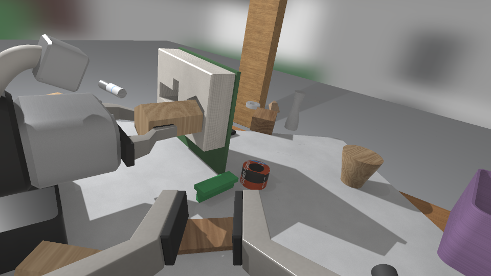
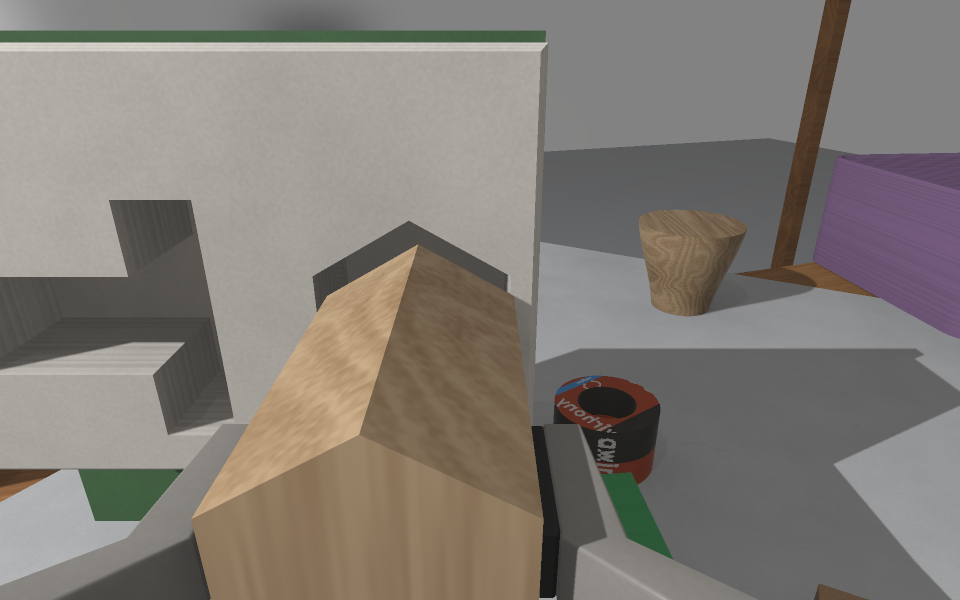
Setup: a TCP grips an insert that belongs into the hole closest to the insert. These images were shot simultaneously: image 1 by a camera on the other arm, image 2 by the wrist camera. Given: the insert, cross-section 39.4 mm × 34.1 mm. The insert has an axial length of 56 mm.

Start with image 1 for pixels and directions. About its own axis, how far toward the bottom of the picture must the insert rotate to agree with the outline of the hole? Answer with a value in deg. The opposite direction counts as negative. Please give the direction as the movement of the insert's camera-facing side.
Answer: 0

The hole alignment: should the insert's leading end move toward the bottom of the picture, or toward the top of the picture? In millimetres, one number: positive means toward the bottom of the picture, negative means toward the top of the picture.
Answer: -3.1

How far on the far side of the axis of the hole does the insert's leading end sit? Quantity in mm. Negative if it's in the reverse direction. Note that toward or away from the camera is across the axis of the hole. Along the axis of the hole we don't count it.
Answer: -0.4

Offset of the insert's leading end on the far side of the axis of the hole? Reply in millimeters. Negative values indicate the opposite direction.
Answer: -0.4
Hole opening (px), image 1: (194, 114)
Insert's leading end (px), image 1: (193, 117)
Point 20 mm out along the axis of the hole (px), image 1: (177, 116)
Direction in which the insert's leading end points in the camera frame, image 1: [0.75, -0.17, 0.64]
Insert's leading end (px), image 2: (422, 343)
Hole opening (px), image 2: (414, 327)
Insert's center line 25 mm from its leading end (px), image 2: (407, 420)
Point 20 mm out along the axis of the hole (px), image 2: (401, 382)
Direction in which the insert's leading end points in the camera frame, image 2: [0.00, -0.40, 0.92]
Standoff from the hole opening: 1.6 mm
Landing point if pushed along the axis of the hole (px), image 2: (423, 340)
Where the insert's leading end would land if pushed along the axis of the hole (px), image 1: (195, 116)
